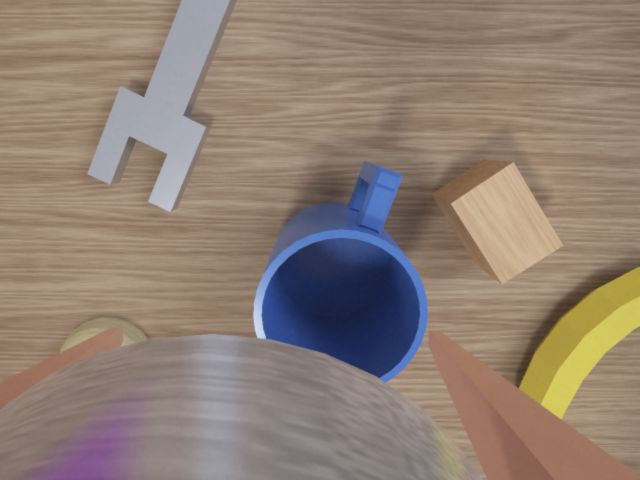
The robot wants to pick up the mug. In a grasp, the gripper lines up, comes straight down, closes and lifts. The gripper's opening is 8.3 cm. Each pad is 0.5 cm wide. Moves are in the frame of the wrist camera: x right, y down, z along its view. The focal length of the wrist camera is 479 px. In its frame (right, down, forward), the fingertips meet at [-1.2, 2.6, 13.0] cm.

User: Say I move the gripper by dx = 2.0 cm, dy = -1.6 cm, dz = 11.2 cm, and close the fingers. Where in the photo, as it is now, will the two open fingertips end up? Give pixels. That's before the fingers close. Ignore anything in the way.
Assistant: [253, 259] and [418, 261]

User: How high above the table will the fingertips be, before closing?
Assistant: 5.5 cm

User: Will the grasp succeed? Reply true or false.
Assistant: true
